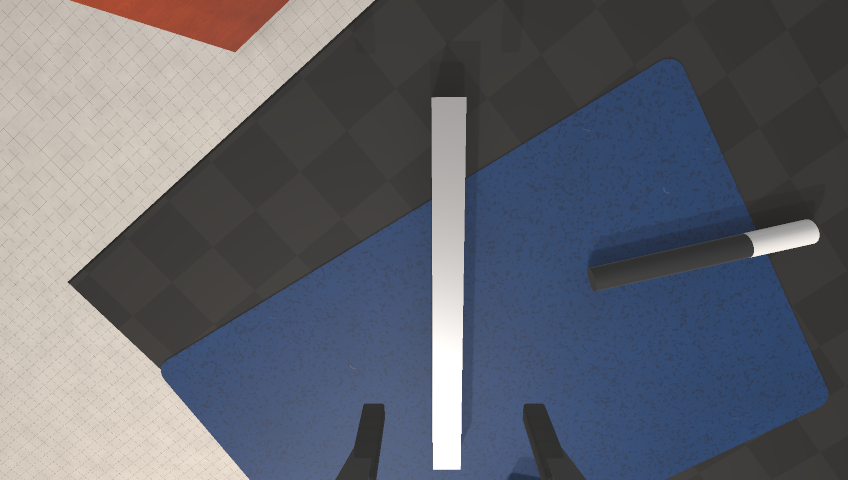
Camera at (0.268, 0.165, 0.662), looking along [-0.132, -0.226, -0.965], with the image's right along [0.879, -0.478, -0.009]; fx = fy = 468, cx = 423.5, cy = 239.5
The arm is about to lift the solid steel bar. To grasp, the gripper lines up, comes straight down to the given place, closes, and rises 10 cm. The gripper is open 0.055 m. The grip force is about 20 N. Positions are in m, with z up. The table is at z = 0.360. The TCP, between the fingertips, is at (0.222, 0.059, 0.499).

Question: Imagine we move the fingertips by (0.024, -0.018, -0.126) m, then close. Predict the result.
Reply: A finger hits the solid steel bar on the way in.

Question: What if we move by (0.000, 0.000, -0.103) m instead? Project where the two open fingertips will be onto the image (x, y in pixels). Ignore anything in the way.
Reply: (399, 308) and (489, 308)

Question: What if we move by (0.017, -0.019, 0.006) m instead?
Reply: (445, 440) and (585, 440)

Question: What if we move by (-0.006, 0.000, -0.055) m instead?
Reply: (384, 350) and (491, 350)

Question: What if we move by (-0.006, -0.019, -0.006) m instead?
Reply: (397, 444) and (527, 444)

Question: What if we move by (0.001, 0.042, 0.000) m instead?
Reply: (332, 324) and (477, 324)

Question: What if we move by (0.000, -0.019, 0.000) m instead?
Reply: (408, 447) and (543, 448)

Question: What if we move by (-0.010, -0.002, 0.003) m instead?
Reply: (365, 429) and (503, 429)
